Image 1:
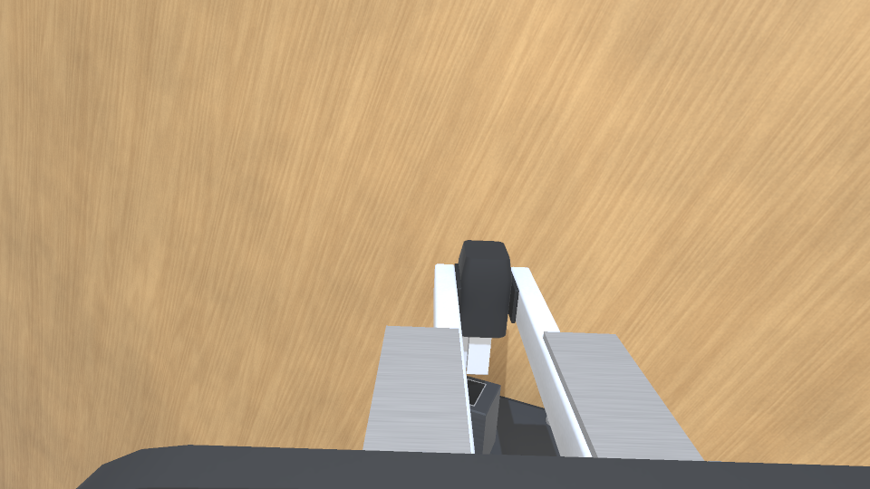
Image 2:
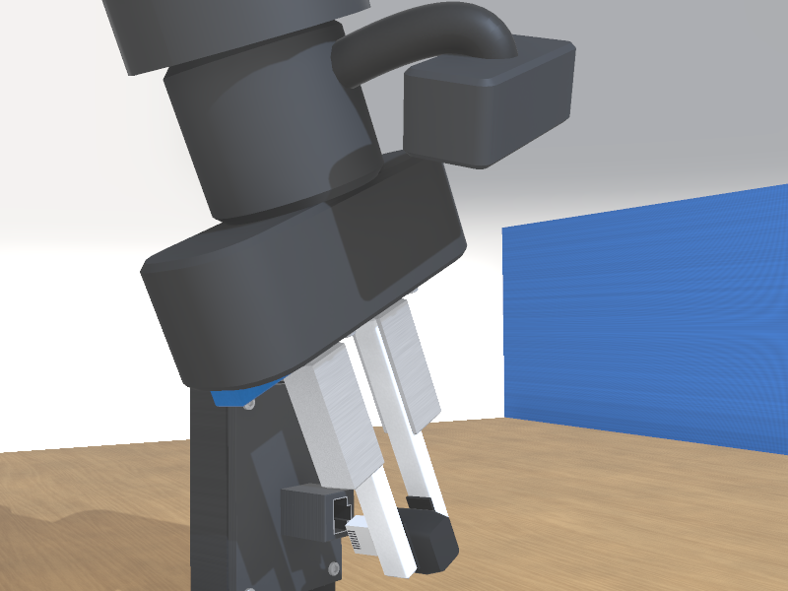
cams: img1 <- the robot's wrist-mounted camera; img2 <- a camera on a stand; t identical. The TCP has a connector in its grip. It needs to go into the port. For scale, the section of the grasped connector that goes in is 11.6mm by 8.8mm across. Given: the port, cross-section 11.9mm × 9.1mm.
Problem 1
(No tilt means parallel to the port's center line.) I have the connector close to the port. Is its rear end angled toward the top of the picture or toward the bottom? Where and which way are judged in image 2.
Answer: Top

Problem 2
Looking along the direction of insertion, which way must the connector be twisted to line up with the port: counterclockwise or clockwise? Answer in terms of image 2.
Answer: clockwise

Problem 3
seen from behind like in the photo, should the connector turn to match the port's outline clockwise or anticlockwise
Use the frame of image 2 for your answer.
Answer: clockwise

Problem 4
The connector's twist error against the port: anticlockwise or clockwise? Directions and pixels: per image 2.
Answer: The twist error is anticlockwise.

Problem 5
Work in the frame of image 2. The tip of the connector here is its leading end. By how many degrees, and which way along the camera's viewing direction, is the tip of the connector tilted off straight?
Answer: 2° away from the camera

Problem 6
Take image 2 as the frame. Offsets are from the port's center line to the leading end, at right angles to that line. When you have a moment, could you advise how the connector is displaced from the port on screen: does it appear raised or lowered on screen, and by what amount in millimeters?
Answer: Lowered, 5.7 mm

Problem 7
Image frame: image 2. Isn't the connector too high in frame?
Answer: No

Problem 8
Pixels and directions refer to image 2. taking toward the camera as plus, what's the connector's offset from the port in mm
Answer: -2.0 mm

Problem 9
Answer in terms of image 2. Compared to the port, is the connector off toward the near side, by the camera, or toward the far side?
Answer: Toward the far side, 2.0 mm.
